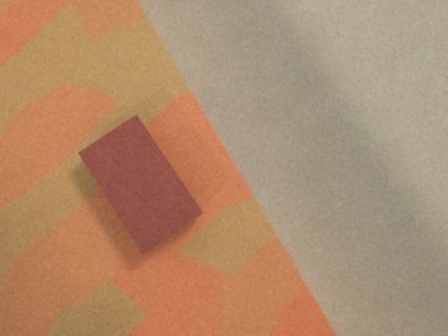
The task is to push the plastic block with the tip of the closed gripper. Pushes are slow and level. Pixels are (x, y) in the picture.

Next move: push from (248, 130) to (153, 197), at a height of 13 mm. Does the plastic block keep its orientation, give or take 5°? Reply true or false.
false

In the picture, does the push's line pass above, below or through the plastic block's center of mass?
Below it

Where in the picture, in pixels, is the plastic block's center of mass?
(141, 183)
